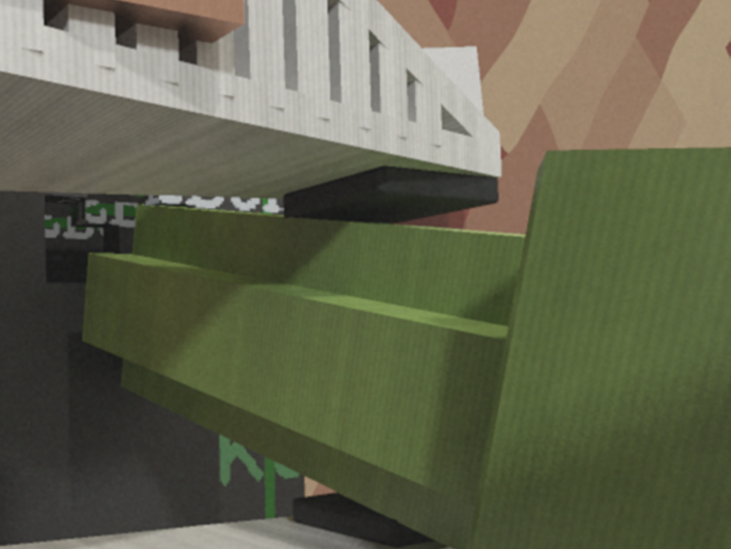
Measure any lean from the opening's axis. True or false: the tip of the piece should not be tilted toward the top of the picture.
True
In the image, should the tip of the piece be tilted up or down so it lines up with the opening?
down
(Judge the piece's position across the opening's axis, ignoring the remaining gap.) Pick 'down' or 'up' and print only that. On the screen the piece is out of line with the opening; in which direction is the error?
down
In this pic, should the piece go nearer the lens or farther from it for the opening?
Nearer
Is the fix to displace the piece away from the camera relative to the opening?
No
